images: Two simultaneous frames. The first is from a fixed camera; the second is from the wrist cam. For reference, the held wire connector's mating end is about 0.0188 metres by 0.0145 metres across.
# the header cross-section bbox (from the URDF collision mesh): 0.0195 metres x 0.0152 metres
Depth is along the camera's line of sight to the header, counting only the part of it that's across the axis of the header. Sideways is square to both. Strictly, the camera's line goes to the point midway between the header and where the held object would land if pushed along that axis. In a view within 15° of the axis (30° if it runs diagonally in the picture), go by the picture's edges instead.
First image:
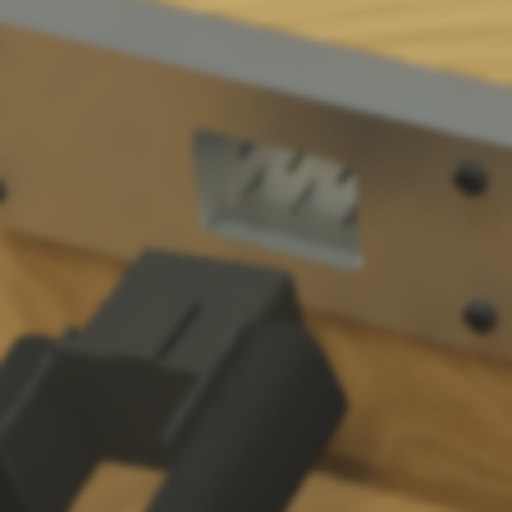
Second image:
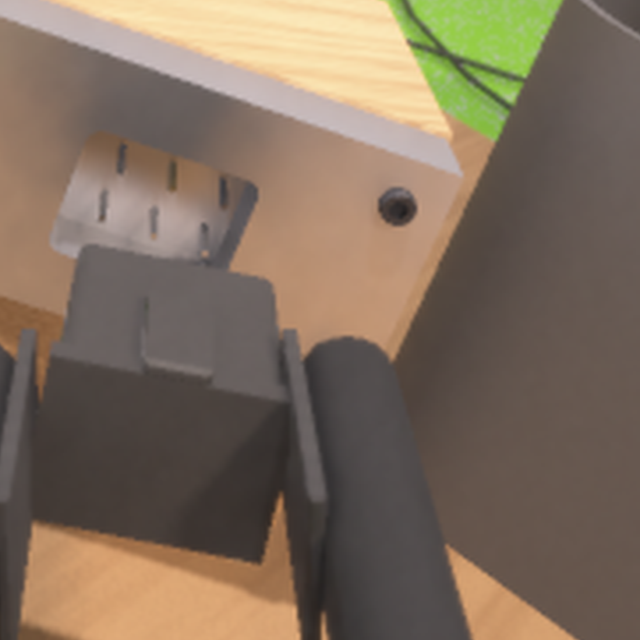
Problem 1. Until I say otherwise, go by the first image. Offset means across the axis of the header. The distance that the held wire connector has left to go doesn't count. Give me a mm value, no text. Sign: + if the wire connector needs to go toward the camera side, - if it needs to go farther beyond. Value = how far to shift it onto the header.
0.6
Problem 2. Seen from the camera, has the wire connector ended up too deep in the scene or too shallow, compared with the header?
Too deep
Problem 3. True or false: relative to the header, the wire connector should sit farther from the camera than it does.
False
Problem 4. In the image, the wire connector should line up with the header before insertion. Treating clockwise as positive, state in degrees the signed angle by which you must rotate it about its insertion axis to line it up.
+9°
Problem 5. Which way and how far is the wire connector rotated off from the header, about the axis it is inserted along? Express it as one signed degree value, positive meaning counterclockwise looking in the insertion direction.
+9°
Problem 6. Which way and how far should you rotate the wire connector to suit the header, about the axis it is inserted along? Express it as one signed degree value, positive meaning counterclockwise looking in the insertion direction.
-9°
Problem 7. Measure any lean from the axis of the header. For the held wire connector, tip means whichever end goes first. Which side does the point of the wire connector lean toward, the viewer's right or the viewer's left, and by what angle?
The viewer's right, 2°
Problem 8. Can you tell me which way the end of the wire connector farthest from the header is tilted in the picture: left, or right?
Left
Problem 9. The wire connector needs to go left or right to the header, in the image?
Left
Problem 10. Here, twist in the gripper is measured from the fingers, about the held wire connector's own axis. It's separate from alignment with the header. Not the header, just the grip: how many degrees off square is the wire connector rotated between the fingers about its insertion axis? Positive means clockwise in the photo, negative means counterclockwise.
11°
